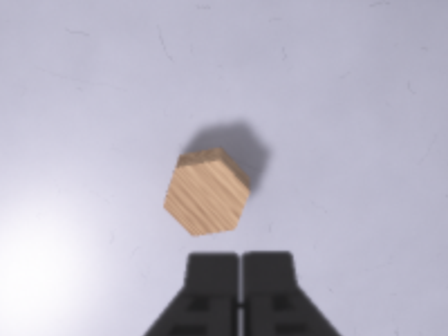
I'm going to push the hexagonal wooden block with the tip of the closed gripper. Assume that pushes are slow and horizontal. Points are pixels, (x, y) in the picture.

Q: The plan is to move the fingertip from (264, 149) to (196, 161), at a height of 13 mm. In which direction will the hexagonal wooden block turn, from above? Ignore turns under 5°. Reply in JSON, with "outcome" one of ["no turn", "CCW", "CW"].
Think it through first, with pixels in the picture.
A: In the picture, it goes mostly left.
The center of mass is at (207, 192).
The push's line passes above the center of mass.
Pushing left, above the center of mass, turns it counterclockwise.
Answer: {"outcome": "CCW"}
